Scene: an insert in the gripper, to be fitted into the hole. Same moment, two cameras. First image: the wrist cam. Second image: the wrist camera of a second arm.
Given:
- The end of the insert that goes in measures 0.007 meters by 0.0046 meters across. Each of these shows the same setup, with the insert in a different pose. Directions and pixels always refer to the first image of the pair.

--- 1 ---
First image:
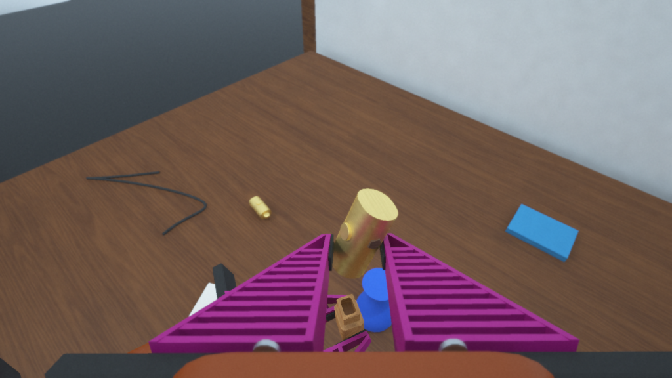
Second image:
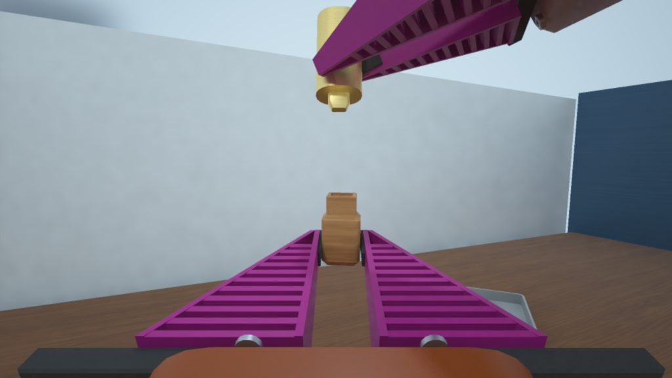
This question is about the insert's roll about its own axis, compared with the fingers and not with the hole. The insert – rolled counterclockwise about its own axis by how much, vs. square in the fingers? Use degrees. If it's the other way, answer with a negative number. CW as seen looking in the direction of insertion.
24
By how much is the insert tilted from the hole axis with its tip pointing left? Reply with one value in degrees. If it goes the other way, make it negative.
23
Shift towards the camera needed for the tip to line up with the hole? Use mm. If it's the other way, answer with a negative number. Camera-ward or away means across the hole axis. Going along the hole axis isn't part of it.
1.1
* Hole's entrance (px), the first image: (348, 306)

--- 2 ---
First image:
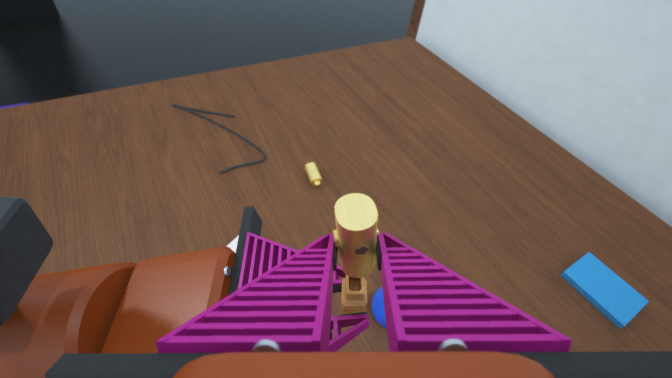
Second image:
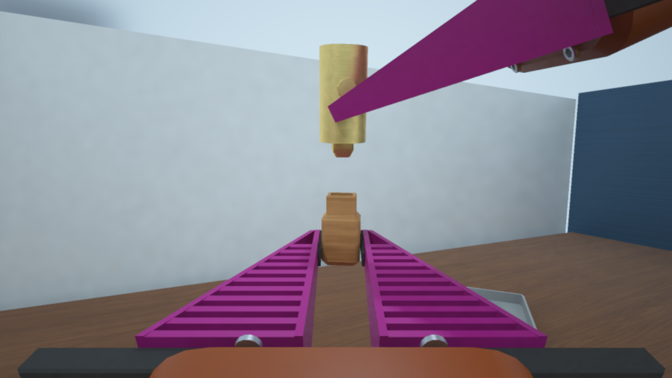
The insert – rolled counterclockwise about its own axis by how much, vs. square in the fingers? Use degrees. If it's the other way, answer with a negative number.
12
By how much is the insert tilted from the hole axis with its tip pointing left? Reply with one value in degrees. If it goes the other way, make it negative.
-4
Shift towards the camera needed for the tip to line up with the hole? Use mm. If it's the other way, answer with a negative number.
0.0
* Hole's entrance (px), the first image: (355, 282)
